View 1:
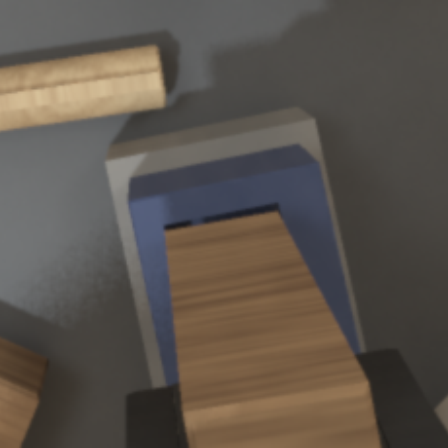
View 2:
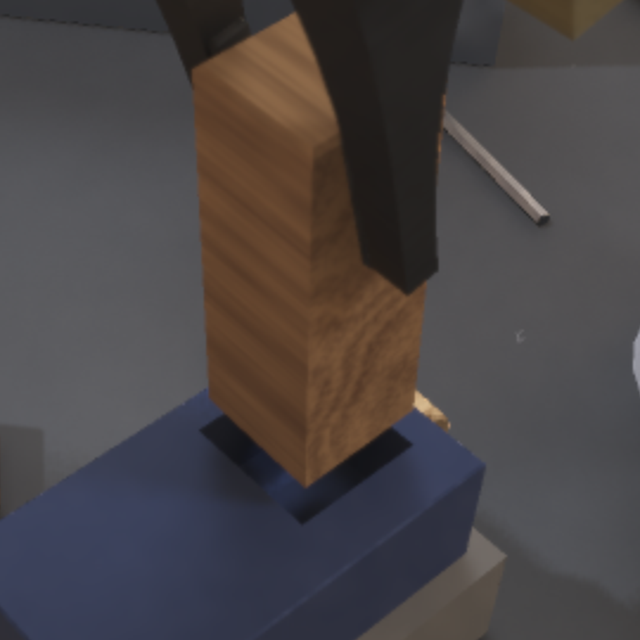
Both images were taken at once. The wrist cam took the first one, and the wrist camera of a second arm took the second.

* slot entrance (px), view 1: [233, 271]
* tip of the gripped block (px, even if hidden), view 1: [231, 275]
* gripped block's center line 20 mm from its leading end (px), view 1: [246, 329]
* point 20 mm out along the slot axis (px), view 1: [247, 315]
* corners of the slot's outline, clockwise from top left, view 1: [163, 225], [278, 202], [304, 319], [187, 341]
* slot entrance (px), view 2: [305, 437]
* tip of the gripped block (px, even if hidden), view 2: [310, 407]
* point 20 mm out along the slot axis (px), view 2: [316, 331]
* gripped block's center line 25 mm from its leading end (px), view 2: [313, 274]
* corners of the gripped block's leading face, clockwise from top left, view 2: [217, 402], [315, 336], [404, 413], [305, 484]
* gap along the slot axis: 4.6 mm
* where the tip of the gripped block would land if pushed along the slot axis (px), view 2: [308, 430]
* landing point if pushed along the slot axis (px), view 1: [228, 266]
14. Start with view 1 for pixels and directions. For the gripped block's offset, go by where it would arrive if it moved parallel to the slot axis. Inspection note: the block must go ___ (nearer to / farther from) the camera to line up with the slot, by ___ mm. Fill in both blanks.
Farther from, 1.1 mm
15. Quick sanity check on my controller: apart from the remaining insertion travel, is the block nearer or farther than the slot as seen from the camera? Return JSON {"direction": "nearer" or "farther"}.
{"direction": "nearer"}
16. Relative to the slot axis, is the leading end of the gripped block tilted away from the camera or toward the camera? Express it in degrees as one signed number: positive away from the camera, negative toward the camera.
-4
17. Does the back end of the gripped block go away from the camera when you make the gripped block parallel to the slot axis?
no
